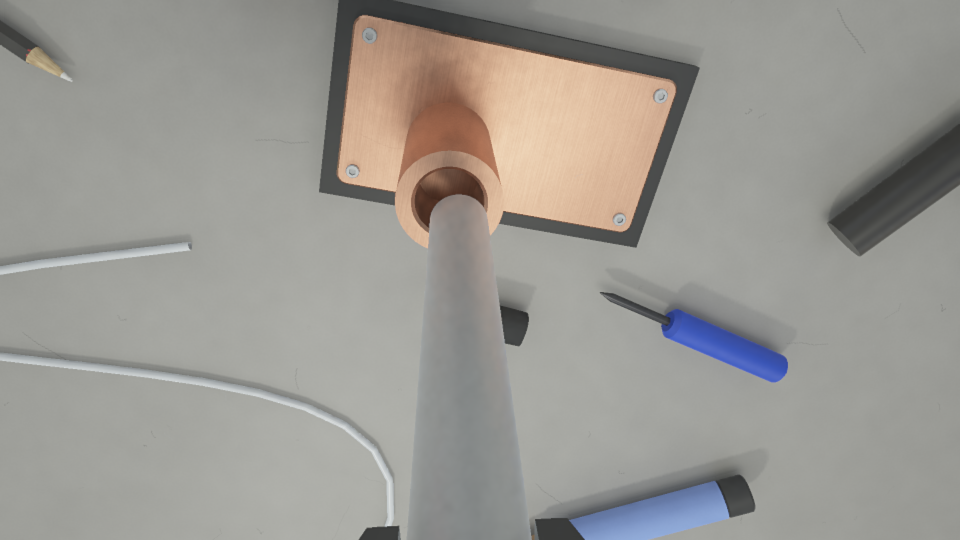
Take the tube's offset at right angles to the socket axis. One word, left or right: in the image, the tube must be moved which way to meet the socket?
left
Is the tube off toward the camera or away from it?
away
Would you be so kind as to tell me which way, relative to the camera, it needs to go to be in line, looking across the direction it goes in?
Toward the camera
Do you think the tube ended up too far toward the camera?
No
